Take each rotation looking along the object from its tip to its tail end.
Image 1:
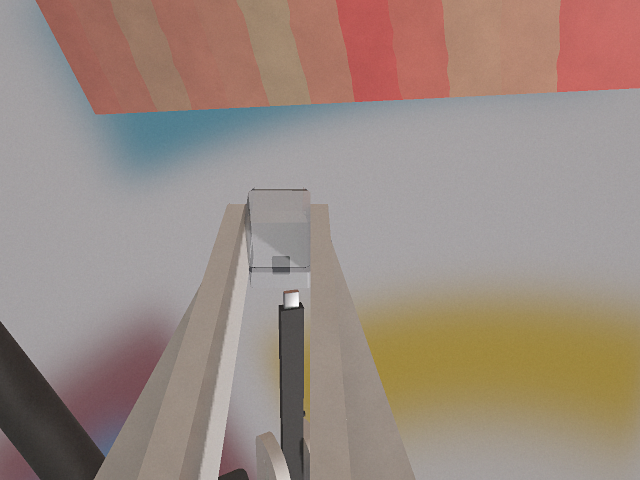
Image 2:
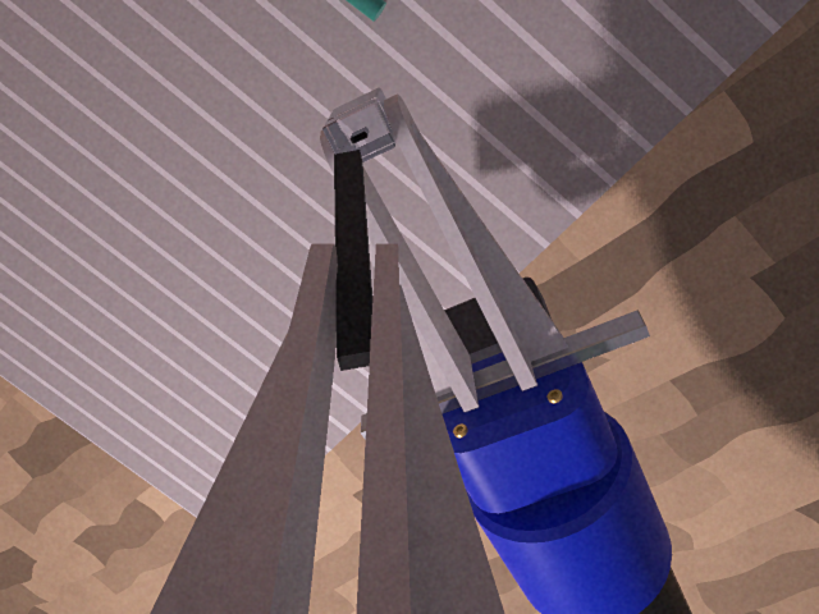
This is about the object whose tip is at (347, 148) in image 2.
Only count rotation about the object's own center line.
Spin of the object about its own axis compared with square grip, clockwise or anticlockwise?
clockwise
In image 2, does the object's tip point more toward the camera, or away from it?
away
